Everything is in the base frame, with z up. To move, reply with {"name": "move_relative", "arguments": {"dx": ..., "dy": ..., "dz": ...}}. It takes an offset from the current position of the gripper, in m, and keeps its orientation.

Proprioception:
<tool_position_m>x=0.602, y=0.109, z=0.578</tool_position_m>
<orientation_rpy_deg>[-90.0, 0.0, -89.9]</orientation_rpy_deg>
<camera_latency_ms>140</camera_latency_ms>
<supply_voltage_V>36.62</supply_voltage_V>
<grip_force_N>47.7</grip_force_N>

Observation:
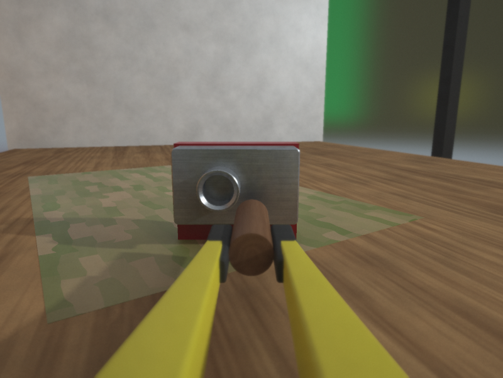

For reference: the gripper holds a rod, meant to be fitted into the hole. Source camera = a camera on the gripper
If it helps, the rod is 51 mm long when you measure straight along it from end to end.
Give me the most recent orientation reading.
[-90.0, 0.0, -89.9]
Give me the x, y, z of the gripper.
x=0.602, y=0.109, z=0.578
